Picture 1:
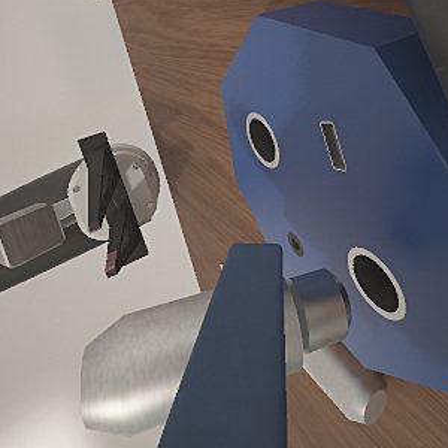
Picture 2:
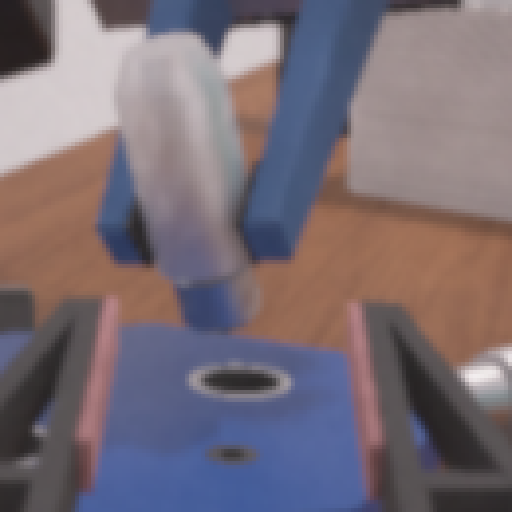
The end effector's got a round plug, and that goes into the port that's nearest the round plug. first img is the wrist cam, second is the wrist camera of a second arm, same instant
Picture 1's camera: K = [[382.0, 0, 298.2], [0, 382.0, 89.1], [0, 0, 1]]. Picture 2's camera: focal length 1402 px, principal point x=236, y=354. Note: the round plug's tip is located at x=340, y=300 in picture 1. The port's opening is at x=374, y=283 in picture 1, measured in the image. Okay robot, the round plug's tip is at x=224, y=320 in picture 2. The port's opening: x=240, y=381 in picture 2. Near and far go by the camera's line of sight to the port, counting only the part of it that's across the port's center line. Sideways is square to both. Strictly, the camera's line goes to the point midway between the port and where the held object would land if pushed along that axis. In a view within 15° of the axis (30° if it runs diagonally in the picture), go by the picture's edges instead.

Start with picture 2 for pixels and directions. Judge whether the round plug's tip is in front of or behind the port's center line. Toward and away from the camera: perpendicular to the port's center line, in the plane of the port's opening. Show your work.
Picture 2: tip at x=224, y=320, port at x=240, y=381
Picture 1: tip at x=340, y=300, port at x=374, y=283
Let g be the gap along the axis, d the offset away from picture 2's camera, and s the offset to the right in picture 2
s ≈ -3.3 mm
In picture 2 it looks 11.5 mm out along the axis: 0.95 g + 0.32 d = 11.5
In picture 1 it looks 9.0 mm out along the axis: 0.88 g - 0.37 d + 0.3 s = 9.0
Solving: g = 11.8 mm, d = 1.0 mm
=> Behind

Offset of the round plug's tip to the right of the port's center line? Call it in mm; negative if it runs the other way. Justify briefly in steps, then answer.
Tip at x=224, y=320, port at x=240, y=381
Gap along the axis ≈ 11.8 mm
Pushed straight in, it lands at x=222, y=379
Its miss has a component of 17.3 px to the left
Scale that way ≈ 5.18 px/mm
Offset = 17.3 / 5.18 = 3.3 mm
=> -3.3

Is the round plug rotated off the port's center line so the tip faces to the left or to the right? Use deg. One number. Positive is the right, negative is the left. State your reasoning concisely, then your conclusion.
Tip at x=224, y=320
50 mm back along its center line: x=166, y=71
If it were straight, that would be at x=231, y=53
The difference has a component of 62.9 px to the left
At about 5.66 px/mm, that's 62.9 / 5.66 = 11.1 mm
Its back end leans asin(11.1 / 50) = 13° that way, so its tip points to the right
=> +13

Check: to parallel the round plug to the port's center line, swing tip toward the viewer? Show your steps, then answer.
If it were straight, the round plug would be seen about 74° from end-on
It's seen about 63° from end-on
Its back end leans 74 - 63 = 11° toward the viewer, so its tip points away from the viewer
=> Yes
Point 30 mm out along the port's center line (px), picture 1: x=282, y=362
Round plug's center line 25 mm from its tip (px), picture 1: x=239, y=334
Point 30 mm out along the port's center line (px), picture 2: x=244, y=228
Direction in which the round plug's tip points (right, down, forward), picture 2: [0.20, 0.85, 0.48]
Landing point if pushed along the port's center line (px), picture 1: x=373, y=272
